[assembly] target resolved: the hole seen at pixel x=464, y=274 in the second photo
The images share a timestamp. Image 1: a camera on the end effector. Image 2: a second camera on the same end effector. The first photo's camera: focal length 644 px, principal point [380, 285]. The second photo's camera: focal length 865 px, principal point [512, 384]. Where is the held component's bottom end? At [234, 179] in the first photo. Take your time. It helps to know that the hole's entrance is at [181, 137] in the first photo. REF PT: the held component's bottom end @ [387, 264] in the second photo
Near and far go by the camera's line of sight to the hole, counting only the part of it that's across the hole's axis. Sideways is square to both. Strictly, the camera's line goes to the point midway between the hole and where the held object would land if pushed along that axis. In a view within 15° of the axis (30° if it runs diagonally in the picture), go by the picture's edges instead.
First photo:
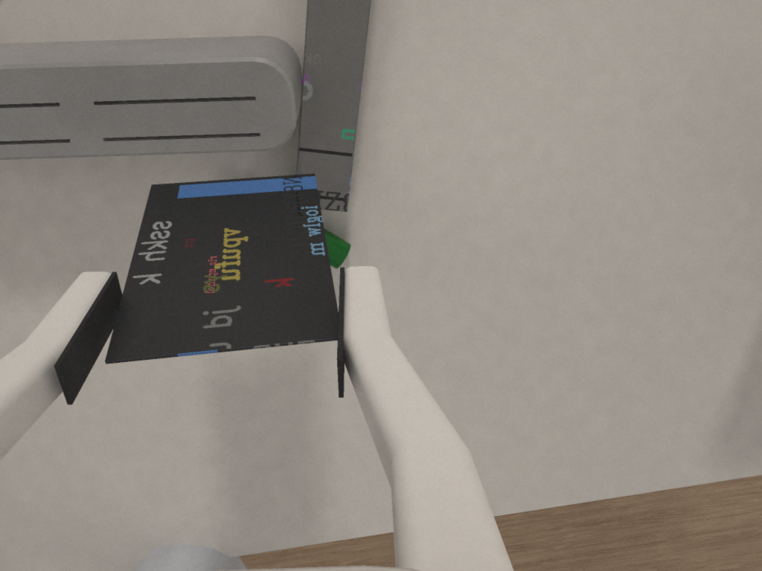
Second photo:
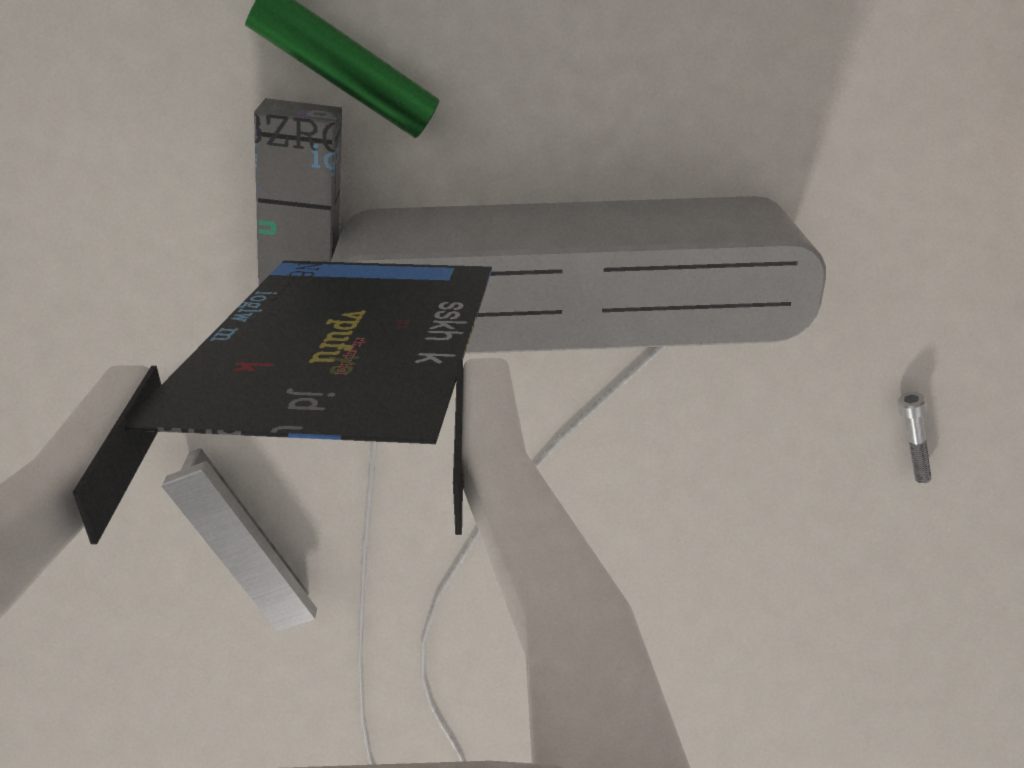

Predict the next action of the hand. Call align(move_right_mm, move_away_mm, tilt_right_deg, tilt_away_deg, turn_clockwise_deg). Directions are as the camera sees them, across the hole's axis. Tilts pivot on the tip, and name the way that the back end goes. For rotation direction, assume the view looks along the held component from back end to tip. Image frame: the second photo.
align(20.7, 6.9, 8, 4, -1)
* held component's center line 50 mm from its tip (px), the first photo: [230, 263]
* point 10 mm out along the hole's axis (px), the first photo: [175, 147]
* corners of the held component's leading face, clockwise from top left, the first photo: [155, 184], [310, 173], [310, 175], [156, 186]
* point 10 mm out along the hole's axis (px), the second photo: [464, 290]
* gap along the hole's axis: 15.0 mm
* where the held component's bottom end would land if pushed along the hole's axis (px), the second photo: [391, 242]
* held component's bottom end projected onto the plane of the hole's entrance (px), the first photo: [241, 163]

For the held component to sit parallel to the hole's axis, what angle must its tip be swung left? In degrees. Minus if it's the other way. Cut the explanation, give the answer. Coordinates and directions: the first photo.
-9

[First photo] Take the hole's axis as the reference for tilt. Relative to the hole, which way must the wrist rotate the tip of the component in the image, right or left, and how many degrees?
Right, 9 degrees

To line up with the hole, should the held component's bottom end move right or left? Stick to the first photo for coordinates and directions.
left
